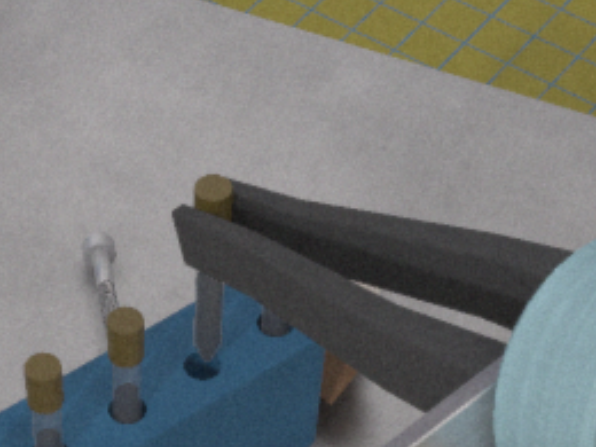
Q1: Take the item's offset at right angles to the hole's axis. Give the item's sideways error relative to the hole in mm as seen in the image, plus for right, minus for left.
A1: +1.2 mm
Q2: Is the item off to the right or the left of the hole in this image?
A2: The right
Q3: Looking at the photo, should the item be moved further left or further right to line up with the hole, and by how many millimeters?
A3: Further left, 1.2 mm
